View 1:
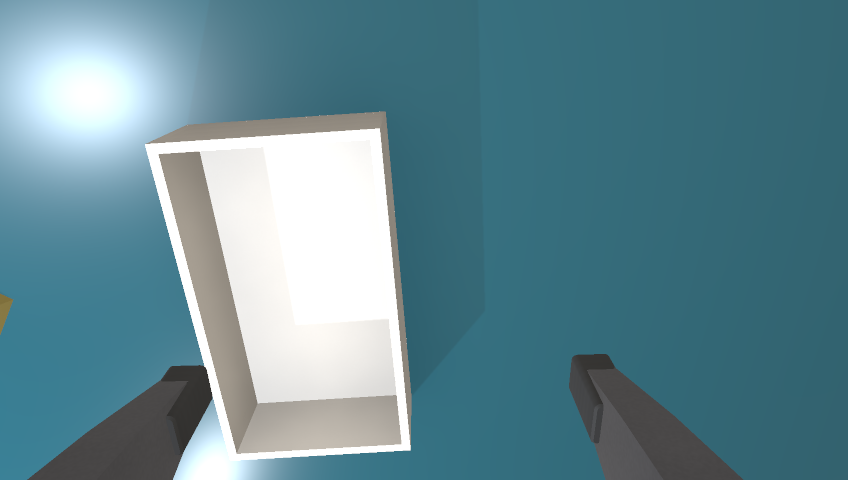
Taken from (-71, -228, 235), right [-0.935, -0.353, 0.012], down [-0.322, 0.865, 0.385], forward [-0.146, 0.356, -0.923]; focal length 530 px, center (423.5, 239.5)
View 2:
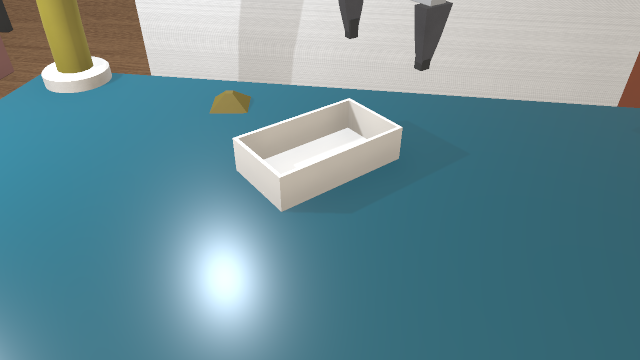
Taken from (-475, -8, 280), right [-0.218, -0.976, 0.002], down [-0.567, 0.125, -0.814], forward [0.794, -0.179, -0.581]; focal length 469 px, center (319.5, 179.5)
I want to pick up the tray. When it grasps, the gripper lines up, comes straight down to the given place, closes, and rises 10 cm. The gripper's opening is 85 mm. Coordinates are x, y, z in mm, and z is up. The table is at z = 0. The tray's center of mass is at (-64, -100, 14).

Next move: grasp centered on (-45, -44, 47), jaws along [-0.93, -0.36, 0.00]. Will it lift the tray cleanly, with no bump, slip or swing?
No.
